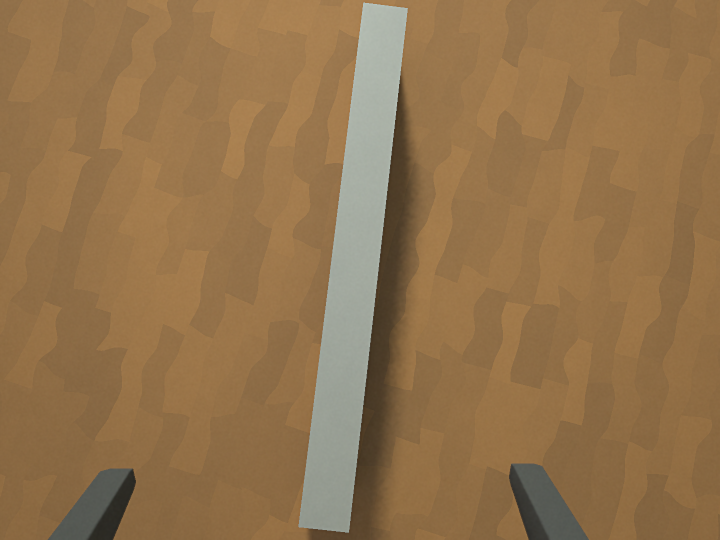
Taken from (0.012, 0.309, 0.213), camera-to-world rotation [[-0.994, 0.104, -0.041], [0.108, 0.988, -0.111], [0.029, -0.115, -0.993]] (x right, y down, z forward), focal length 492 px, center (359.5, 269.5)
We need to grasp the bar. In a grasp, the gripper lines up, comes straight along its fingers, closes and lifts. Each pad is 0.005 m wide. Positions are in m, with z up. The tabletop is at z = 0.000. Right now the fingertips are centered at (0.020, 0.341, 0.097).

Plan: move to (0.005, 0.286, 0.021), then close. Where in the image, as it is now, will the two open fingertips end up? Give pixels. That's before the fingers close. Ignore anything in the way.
(248, 266) and (463, 265)

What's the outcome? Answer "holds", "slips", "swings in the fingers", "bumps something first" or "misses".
holds
